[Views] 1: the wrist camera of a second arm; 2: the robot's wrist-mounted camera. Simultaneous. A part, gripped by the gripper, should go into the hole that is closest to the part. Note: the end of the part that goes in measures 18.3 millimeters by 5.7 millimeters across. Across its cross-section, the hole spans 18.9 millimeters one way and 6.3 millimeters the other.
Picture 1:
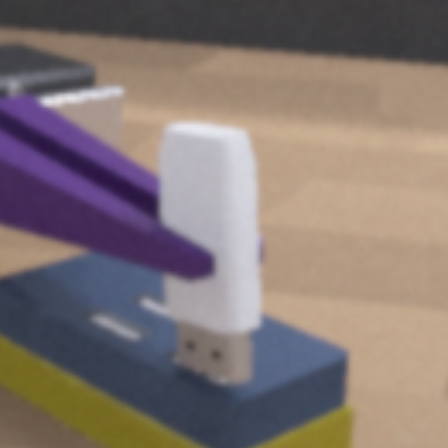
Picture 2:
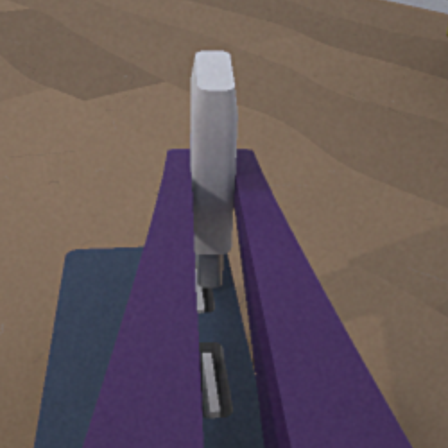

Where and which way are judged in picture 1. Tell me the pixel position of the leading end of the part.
(214, 370)
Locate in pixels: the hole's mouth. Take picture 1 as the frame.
(202, 365)
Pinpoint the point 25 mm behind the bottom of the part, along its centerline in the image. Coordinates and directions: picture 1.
(209, 252)
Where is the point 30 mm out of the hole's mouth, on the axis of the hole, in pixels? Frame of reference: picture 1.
(209, 231)
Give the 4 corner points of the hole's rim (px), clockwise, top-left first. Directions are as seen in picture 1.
(161, 354), (182, 347), (245, 377), (224, 385)
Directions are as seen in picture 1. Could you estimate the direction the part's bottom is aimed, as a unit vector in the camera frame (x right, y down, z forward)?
[0.05, 0.99, 0.14]
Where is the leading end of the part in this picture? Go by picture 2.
(208, 260)
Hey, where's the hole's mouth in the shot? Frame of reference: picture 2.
(197, 285)
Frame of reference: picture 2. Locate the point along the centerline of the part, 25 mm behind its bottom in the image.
(211, 172)
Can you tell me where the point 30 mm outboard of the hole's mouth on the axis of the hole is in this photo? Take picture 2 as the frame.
(198, 167)
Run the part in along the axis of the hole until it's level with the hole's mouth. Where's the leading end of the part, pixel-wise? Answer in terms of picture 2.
(208, 268)
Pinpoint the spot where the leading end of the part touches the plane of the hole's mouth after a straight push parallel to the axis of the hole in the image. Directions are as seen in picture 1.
(213, 380)
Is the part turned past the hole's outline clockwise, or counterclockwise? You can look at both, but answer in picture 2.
clockwise
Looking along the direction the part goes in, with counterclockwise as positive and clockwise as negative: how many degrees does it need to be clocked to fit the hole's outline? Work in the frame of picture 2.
4°
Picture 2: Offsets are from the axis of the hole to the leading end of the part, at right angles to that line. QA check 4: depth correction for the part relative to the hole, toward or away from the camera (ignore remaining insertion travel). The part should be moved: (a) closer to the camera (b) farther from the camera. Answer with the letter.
a
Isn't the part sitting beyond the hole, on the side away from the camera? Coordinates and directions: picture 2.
Yes
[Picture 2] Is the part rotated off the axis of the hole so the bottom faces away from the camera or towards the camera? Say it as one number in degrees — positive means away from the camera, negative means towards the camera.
7
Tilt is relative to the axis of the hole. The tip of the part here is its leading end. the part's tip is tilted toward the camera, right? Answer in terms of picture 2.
no
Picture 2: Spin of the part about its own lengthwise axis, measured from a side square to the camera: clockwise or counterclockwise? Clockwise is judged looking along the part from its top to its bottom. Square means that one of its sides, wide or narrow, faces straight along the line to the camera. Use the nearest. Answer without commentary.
Counterclockwise
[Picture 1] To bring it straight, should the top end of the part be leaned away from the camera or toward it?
Lean it 5 degrees toward the camera.
